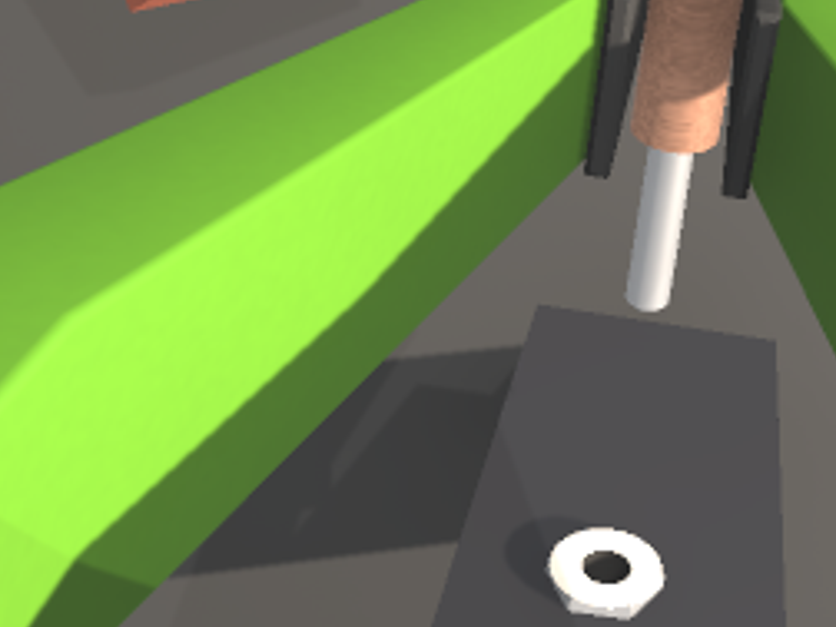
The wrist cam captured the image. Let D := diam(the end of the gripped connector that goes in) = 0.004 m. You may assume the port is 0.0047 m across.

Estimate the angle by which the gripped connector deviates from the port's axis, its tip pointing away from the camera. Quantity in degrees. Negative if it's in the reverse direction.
8
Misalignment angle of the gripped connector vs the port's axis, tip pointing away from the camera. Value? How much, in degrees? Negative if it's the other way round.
8
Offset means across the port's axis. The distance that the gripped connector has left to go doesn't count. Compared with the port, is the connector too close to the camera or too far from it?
Too far
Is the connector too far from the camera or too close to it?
Too far from the camera, by 2.4 mm.
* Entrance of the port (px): (606, 567)
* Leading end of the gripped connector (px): (646, 302)
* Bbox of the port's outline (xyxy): [581, 550, 631, 584]
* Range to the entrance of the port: 14.0 cm
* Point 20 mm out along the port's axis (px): (639, 374)
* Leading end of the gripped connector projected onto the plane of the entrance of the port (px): (604, 549)
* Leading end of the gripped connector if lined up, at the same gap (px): (649, 315)
